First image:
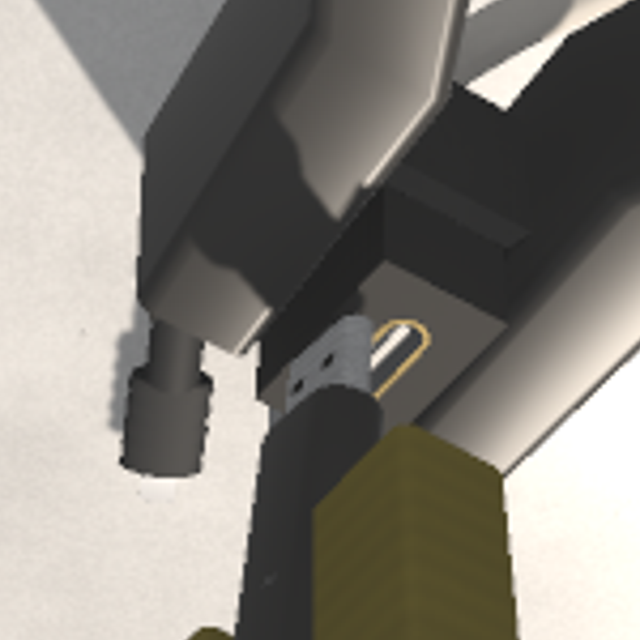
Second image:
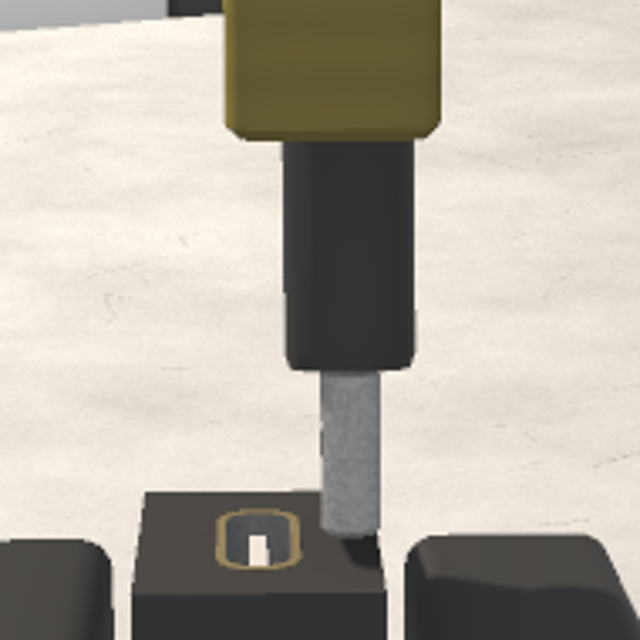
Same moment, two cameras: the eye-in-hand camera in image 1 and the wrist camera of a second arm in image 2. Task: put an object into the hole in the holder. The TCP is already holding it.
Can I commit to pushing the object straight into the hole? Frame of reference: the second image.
No. Swing the object's back end 8 deg nearer to the camera, pivoting on its tip. Move the object 4.0 mm to the left. Then guide it straight in.
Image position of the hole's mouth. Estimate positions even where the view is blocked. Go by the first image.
[379, 363]
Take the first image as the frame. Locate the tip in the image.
[332, 345]
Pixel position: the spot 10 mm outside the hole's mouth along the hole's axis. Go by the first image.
[379, 468]
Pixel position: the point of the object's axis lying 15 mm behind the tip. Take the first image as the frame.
[311, 523]
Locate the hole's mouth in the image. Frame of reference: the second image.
[258, 539]
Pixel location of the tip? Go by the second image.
[351, 524]
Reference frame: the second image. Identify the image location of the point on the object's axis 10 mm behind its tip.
[348, 293]
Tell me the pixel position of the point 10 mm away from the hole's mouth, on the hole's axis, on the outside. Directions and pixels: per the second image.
[255, 312]
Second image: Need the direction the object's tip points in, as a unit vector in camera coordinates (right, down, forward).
[0.01, 0.99, 0.11]
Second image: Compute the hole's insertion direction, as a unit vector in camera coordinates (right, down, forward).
[0.01, 0.97, 0.24]
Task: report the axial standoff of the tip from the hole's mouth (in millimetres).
0.7
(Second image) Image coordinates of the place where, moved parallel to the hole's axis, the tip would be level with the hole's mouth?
[351, 538]
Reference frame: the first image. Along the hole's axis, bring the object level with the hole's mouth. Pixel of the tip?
[332, 338]
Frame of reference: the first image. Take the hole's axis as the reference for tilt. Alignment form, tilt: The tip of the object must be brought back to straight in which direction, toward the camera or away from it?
The tip must be brought back 6° away from the camera.
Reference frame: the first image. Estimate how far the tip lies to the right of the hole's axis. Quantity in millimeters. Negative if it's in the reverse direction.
-3.3
